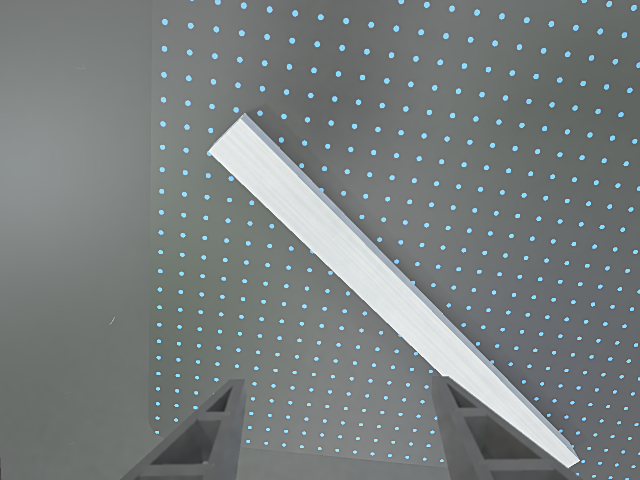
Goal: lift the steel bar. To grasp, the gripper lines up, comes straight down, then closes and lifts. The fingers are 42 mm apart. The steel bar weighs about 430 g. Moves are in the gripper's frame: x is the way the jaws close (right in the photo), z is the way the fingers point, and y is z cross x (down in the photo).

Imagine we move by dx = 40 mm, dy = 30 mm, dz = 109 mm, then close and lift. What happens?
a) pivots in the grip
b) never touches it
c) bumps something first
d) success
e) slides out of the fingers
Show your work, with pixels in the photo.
Open fingertips: (372, 277) and (468, 275)
Their height above the table: 9 mm
Way in: a finger hits the steel bar at (372, 285).
Answer: c

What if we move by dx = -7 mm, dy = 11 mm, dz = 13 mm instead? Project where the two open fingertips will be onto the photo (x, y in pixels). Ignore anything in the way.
(226, 390) and (390, 388)

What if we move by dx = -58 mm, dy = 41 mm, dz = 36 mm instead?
(87, 419) and (218, 417)

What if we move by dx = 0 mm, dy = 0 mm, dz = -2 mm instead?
(245, 393) and (433, 390)

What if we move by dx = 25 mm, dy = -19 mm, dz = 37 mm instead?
(347, 243) and (499, 241)

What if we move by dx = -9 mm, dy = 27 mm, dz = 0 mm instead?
(217, 474) and (388, 472)

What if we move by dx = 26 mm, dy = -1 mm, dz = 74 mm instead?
(345, 247) and (463, 245)

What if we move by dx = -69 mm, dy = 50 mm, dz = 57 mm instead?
(84, 397) and (199, 395)

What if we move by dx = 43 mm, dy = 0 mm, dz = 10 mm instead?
(428, 358) and (601, 356)
